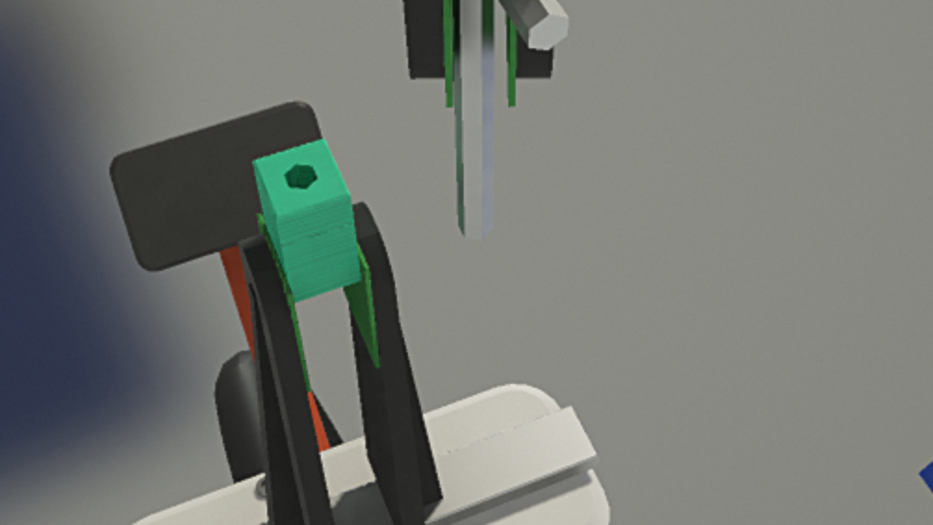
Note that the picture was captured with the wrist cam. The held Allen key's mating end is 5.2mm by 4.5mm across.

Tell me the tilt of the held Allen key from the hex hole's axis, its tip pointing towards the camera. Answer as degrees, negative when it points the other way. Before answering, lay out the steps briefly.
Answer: If it were straight, the held Allen key would be seen about 37° from end-on
It's seen about 37° from end-on
Its rear end leans 37 - 37 = 0°
So: 0
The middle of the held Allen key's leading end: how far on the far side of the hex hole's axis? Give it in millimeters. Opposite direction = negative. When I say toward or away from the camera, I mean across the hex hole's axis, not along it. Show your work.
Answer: Tip at (475, 228), hex hole at (300, 176)
Gap along the axis ≈ 10.2 mm
Pushed straight in, it lands at (476, 269)
Its miss has a component of 108.8 px towards the camera
Scale that way ≈ 5.08 px/mm
Offset = 108.8 / 5.08 = 21.4 mm
So: -21.4
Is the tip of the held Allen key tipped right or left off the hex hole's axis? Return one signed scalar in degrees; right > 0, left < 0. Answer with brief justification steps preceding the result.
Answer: Tip at (475, 228)
30 mm back along its center line: (473, 86)
If it were straight, that would be at (473, 86)
The difference has a component of 0.0 px right
At about 7.75 px/mm, that's 0.0 / 7.75 = 0.0 mm
Its rear end leans asin(0.0 / 30) = 0° that way
So: 0
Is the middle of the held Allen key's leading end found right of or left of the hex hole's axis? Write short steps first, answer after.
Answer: Tip at (475, 228), hex hole at (300, 176)
Gap along the axis ≈ 10.2 mm
Pushed straight in, it lands at (476, 269)
Its miss has a component of 165.7 px right
Scale that way ≈ 6.4 px/mm
Offset = 165.7 / 6.4 = 25.9 mm
So: Right
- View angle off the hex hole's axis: 40°
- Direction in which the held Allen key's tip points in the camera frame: [0.03, 0.68, 0.73]
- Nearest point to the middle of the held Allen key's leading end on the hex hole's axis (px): (293, 135)
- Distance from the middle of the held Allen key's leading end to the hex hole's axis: 33.6 mm
